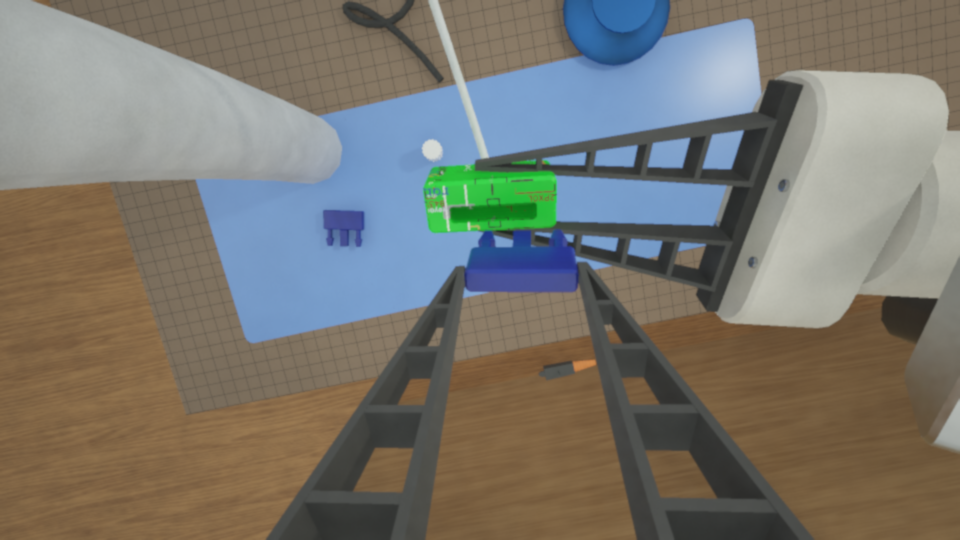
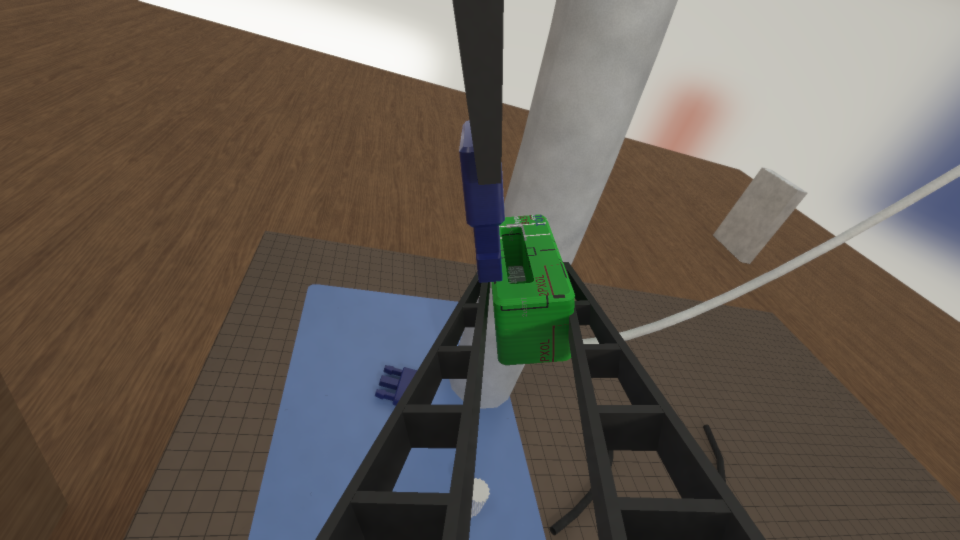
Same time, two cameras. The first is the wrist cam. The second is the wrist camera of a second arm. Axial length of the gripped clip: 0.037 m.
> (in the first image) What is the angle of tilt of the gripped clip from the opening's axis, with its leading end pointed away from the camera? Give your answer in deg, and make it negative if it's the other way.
0.0

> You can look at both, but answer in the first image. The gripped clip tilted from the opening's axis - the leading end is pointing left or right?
right

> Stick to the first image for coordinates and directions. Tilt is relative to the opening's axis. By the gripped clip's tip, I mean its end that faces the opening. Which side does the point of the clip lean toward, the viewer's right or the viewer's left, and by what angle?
The viewer's right, 4.3°

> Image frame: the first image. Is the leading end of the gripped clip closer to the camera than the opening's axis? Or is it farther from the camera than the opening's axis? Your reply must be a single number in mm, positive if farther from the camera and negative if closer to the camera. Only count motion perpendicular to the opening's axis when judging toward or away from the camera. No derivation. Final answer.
+9.4

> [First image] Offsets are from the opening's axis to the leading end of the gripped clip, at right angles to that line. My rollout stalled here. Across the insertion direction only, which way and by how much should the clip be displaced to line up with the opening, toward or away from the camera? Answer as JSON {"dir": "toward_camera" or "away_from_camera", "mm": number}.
{"dir": "toward_camera", "mm": 9.4}

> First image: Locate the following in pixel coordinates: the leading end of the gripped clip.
(522, 237)

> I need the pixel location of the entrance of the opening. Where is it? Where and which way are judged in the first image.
(493, 213)

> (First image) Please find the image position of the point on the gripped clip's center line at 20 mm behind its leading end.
(521, 259)

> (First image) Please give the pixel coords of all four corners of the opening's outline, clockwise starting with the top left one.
(448, 206), (536, 202), (537, 219), (450, 223)

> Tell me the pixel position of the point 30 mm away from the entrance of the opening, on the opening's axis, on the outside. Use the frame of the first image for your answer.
(492, 244)

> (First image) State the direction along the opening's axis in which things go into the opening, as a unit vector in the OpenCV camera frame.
[0.03, -0.51, 0.86]

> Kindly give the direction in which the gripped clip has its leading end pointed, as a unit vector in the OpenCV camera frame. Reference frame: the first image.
[0.11, -0.51, 0.85]

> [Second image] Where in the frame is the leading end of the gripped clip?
(488, 255)

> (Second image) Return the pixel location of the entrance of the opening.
(515, 252)

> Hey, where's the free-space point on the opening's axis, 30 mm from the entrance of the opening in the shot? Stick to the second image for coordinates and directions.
(512, 165)

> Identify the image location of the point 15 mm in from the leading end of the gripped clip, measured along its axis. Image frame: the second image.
(485, 208)

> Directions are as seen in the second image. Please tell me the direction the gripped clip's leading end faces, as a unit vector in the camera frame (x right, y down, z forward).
[0.08, 0.88, 0.47]

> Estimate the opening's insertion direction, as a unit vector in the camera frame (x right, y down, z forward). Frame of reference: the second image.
[0.08, 0.84, 0.53]

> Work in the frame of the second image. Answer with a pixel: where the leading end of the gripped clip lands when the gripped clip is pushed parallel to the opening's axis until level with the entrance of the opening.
(490, 273)

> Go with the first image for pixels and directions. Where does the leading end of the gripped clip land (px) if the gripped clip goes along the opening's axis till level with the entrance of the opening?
(521, 230)
